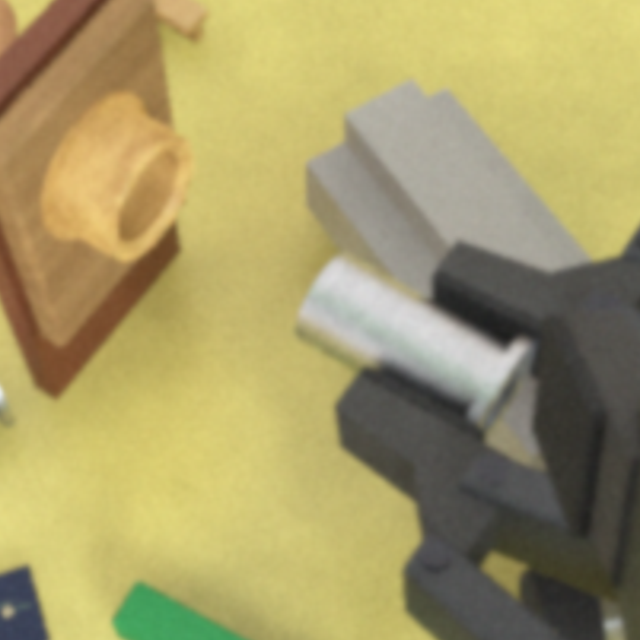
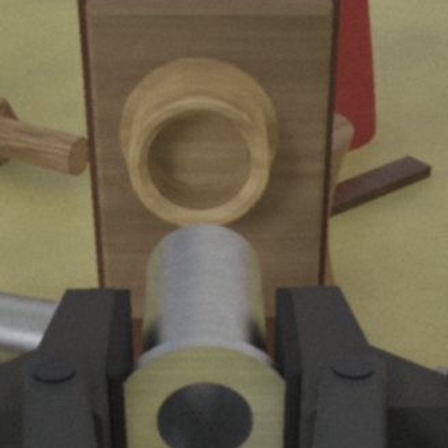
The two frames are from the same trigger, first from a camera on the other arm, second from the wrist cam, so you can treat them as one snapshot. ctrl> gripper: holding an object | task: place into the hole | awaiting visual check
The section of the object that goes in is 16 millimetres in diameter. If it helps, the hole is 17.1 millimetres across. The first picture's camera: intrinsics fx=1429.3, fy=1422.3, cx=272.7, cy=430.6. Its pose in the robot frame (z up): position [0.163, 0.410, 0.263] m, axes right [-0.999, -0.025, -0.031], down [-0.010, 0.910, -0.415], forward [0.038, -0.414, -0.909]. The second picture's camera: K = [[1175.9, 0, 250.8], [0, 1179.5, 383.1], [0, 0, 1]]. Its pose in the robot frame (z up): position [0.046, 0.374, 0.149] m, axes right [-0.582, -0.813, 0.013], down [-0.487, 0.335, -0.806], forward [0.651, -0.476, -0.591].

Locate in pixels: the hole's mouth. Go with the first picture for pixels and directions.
(154, 200)

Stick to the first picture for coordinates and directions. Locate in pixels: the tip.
(323, 296)

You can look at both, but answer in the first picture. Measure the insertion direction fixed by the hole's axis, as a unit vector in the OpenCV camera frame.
[-0.82, -0.51, 0.26]

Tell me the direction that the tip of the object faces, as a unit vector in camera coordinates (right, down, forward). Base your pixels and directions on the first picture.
[-0.82, -0.51, 0.26]

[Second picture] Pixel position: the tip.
(203, 274)

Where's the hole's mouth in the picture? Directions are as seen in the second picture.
(199, 167)

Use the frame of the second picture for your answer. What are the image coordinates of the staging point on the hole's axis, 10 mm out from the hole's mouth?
(199, 195)

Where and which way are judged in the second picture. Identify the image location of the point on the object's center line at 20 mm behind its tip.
(204, 356)

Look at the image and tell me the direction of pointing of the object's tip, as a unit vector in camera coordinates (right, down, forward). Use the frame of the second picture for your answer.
[-0.04, -0.59, 0.81]

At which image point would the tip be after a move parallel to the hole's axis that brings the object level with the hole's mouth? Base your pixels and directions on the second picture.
(202, 168)

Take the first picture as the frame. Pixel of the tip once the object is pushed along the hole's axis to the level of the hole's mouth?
(155, 199)
